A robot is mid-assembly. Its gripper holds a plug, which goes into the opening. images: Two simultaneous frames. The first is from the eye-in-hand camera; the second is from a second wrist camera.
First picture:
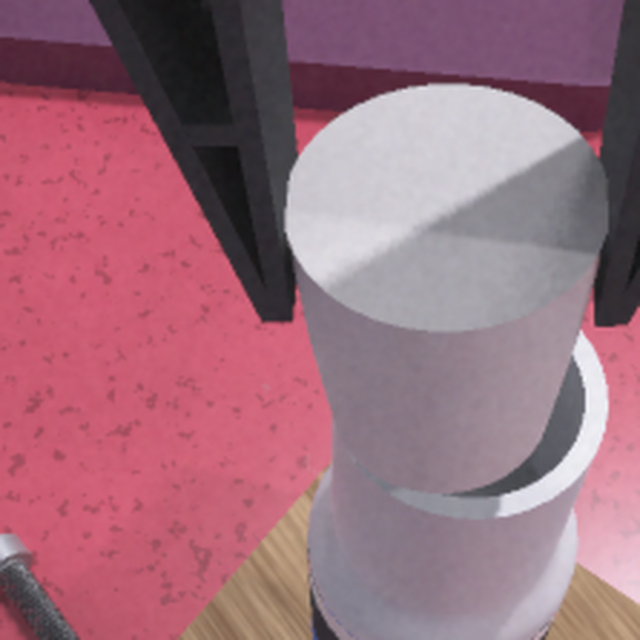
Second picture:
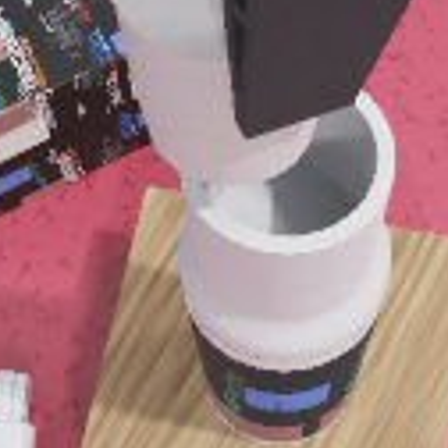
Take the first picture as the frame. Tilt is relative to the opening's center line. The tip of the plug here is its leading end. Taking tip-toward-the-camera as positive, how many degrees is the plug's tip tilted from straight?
4 degrees

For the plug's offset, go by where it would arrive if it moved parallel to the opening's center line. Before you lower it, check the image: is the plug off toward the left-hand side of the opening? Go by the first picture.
Yes

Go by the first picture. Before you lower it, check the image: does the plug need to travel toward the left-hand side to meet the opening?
No

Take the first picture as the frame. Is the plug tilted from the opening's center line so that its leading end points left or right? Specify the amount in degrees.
right, 4 degrees

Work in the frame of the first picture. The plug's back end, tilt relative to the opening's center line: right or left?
left

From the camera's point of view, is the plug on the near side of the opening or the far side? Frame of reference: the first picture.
The near side.
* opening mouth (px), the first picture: [469, 393]
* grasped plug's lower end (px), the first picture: [440, 400]
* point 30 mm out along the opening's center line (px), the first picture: [505, 204]
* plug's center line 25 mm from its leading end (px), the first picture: [445, 215]
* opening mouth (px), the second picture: [286, 152]
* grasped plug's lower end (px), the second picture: [230, 115]
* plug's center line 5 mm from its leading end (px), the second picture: [230, 92]
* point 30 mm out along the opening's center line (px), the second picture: [288, 22]
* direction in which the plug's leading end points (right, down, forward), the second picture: [0.05, 0.41, 0.91]
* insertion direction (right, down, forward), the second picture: [0.10, 0.33, 0.94]
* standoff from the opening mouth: 9 mm
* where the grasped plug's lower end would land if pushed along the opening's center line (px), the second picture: [233, 148]
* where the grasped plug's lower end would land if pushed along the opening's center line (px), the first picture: [433, 443]

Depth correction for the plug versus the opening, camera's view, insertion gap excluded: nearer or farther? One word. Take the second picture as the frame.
nearer

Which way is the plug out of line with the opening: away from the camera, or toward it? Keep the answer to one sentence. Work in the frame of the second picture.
It is out of line away from the camera.
